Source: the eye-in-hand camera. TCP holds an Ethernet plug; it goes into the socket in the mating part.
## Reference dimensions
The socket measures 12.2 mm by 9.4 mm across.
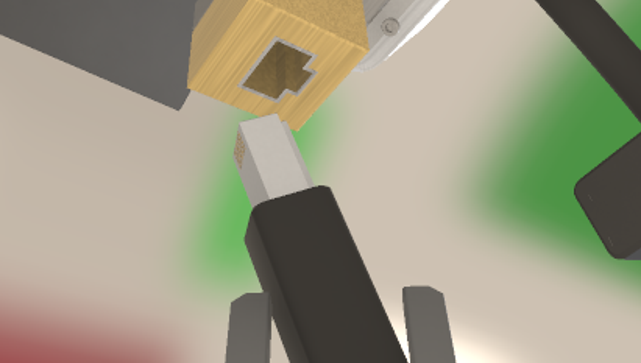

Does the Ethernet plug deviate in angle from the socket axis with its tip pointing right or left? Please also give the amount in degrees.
20° left

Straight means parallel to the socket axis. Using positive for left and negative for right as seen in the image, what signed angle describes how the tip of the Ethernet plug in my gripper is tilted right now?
20°

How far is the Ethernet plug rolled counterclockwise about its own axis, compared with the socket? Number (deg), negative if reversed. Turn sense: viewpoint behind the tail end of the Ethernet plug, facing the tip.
+25

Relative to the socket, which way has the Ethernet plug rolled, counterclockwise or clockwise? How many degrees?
25° counterclockwise

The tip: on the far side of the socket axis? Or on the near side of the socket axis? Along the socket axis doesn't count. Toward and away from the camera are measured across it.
Far side

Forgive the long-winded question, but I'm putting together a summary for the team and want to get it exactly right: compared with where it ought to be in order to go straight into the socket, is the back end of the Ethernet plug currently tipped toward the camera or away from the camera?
Away

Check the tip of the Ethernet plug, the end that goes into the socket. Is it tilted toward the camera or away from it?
Toward the camera

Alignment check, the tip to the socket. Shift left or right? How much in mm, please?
4.0 mm right

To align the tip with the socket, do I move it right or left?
Right
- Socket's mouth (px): (276, 71)
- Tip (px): (253, 134)
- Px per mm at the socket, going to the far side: 4.1
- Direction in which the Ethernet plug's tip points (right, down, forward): [-0.38, -0.82, 0.43]
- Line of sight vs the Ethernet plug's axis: 63°
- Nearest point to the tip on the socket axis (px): (277, 120)
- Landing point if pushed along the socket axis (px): (254, 85)
